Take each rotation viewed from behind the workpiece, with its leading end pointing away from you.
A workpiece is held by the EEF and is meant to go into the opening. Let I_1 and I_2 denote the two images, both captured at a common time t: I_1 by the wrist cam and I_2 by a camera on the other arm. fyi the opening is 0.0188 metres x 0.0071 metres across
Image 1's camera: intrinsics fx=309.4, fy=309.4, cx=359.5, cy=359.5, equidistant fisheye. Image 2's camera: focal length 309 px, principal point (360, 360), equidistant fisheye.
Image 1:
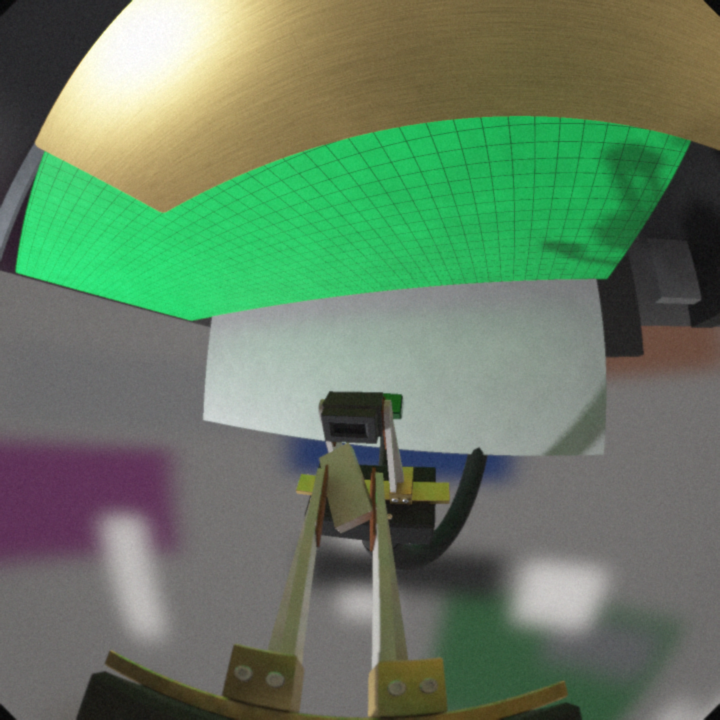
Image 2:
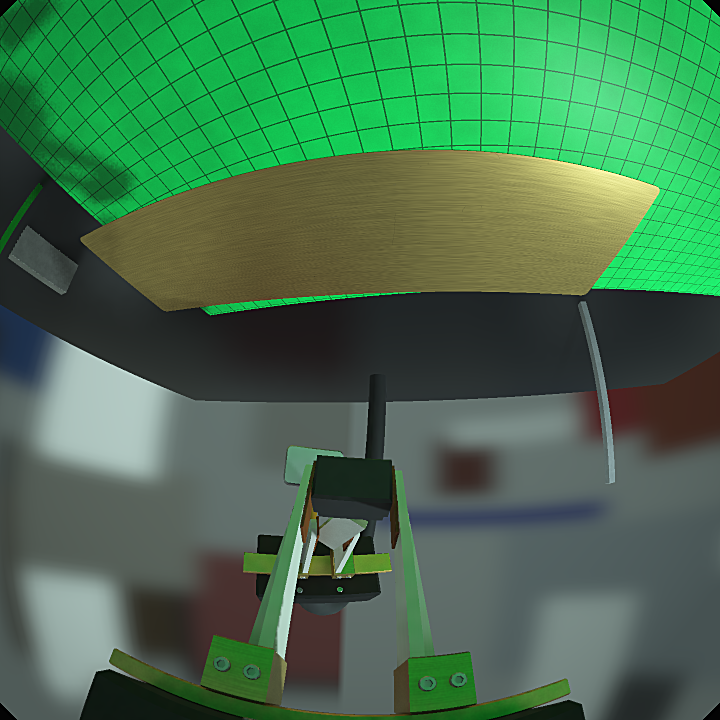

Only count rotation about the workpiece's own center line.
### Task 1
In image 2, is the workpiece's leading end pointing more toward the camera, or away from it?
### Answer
Toward
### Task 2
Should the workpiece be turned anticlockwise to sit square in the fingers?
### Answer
No
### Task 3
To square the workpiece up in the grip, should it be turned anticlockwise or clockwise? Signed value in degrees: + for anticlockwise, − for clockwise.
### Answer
-31
